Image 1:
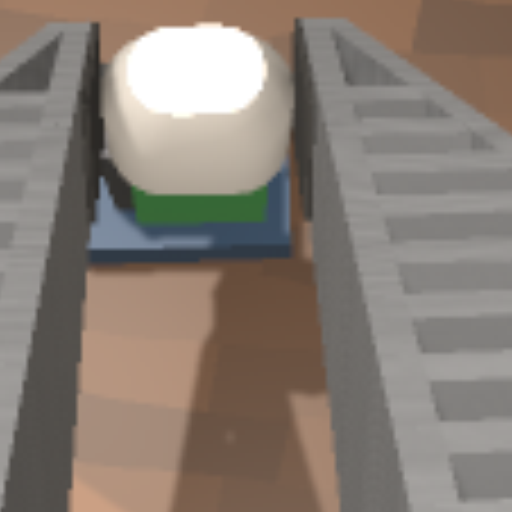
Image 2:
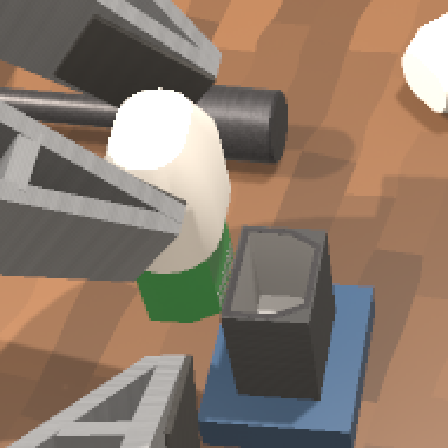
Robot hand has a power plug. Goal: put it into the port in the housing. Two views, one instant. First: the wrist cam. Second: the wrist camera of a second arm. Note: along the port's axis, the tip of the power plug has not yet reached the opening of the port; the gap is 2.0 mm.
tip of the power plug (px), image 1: x=200, y=184
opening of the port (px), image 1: x=168, y=108
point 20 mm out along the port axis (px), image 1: x=150, y=38
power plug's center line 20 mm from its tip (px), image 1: x=198, y=119
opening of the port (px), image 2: x=274, y=273
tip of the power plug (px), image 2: x=194, y=281
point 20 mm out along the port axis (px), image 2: x=258, y=179
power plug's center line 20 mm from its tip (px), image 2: x=169, y=194
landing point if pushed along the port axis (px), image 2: x=196, y=289
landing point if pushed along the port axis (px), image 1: x=202, y=189
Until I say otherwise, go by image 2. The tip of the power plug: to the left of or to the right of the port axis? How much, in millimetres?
left, 11.9 mm
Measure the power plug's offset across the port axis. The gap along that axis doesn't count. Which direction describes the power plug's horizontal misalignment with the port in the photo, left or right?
Left
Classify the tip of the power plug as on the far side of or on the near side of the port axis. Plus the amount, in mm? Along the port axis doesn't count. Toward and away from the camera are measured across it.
near side, 0.2 mm
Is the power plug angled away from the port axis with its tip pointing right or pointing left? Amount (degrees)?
right, 1 deg
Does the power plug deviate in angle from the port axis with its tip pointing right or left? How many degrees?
right, 1 deg
